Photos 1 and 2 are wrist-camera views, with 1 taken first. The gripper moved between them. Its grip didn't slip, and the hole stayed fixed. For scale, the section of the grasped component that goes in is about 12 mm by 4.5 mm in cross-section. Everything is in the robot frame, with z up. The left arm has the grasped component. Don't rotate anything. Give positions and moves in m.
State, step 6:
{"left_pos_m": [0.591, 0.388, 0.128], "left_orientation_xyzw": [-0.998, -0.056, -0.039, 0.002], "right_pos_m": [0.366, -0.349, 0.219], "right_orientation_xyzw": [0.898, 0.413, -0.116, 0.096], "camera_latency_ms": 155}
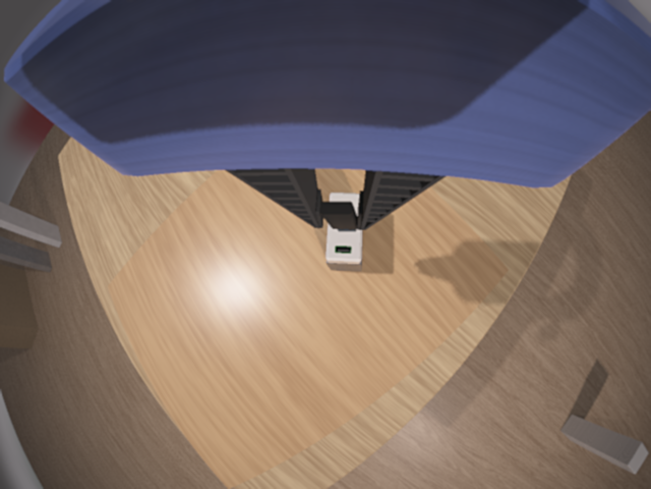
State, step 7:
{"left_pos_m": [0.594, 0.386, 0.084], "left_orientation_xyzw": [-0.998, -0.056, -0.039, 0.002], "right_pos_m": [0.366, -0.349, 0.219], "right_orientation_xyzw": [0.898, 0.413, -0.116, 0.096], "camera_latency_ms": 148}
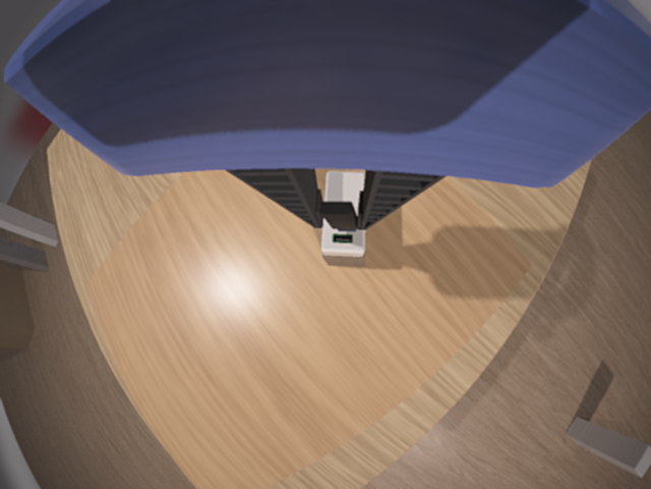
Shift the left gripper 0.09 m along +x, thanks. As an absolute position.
[0.684, 0.386, 0.084]
